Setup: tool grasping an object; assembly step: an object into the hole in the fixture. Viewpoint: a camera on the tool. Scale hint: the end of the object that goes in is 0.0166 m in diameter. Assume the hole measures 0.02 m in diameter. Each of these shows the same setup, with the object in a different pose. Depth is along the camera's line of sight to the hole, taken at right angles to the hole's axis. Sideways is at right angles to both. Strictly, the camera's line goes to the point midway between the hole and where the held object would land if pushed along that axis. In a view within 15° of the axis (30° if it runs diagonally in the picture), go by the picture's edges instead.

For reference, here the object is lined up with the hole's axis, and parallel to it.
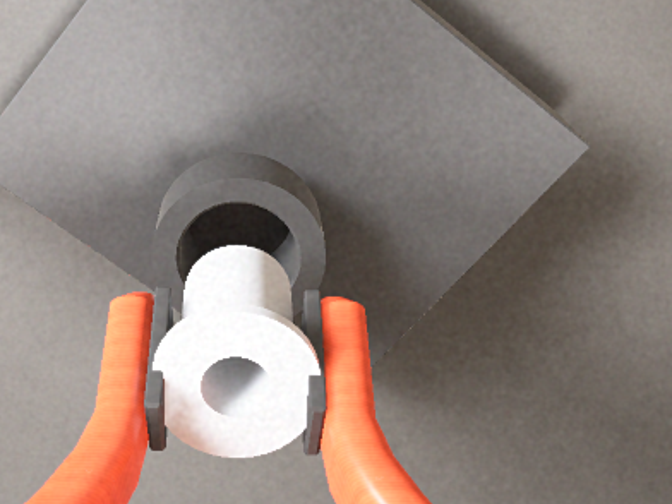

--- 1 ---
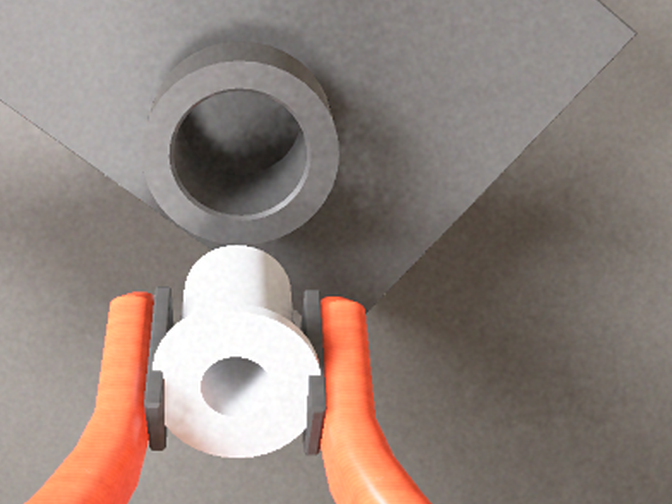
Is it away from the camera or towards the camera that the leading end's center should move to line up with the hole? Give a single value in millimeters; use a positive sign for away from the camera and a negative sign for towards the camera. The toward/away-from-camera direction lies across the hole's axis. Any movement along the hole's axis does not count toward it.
-23

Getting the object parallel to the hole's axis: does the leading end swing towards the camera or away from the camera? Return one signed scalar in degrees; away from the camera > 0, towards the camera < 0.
0
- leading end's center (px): [237, 293]

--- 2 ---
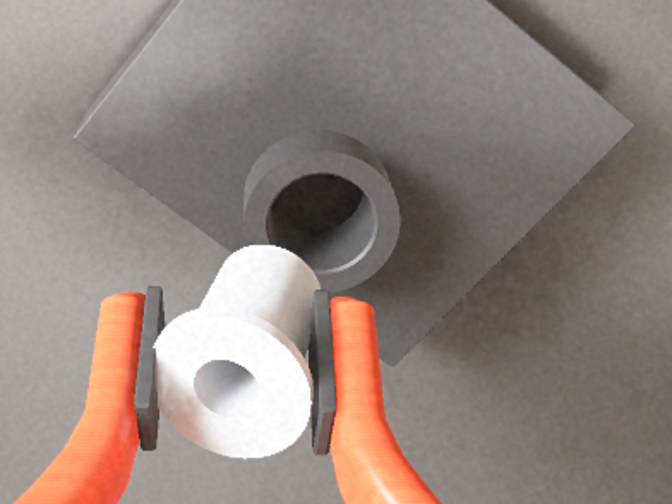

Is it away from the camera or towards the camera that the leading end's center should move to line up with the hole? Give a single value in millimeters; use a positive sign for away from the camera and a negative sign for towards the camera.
4

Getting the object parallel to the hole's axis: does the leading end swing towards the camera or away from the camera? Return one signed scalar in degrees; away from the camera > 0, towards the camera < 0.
1
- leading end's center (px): [269, 291]

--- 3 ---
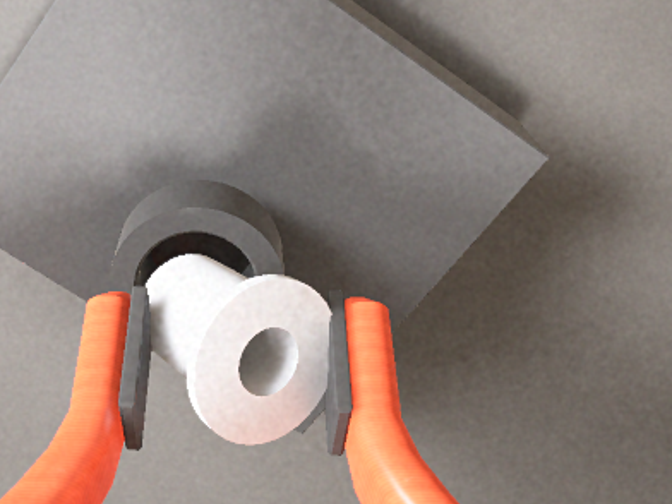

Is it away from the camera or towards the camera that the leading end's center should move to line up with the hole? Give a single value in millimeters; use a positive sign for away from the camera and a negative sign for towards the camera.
3

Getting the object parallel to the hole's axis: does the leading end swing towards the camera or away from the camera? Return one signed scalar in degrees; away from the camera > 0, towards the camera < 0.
-15
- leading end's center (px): [186, 306]

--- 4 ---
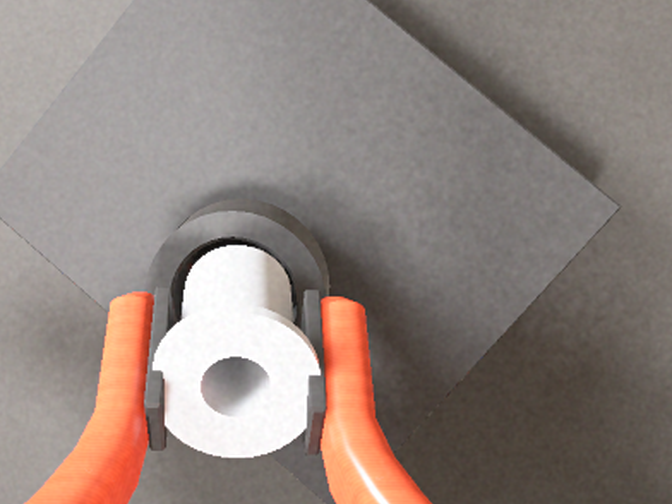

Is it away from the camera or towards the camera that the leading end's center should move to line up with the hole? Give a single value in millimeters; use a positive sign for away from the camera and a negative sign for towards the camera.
2

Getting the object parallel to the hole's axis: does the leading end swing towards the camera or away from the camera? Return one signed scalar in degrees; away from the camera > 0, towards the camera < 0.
10
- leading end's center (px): [237, 293]
